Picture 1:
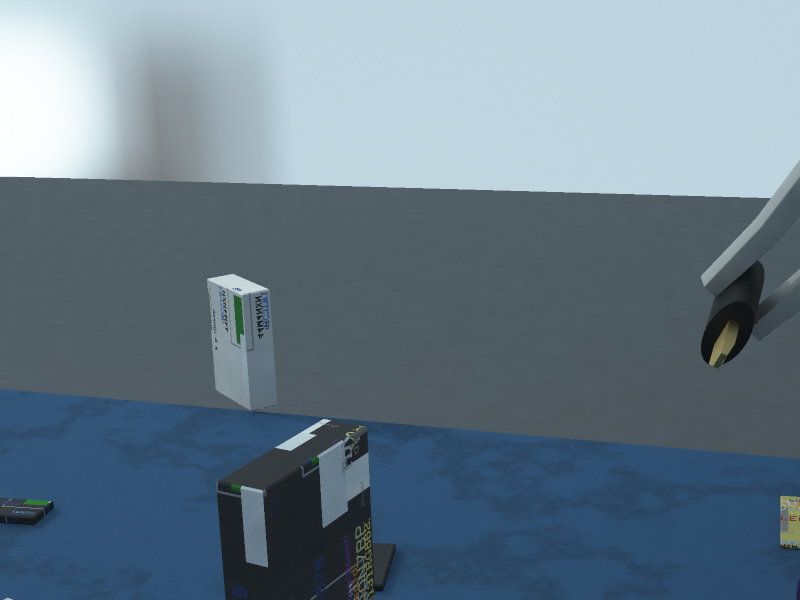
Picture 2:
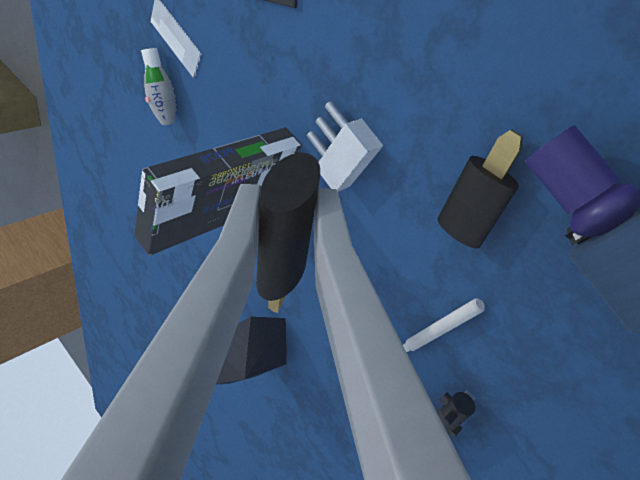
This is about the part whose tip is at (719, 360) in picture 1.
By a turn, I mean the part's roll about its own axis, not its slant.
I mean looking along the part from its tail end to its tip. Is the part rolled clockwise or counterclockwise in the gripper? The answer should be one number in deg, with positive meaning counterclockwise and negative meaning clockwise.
-20
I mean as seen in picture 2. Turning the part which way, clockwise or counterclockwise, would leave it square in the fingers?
Counterclockwise
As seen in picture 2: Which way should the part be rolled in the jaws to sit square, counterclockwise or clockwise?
Counterclockwise
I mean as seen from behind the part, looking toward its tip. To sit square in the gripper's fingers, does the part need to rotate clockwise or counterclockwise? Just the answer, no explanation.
Counterclockwise
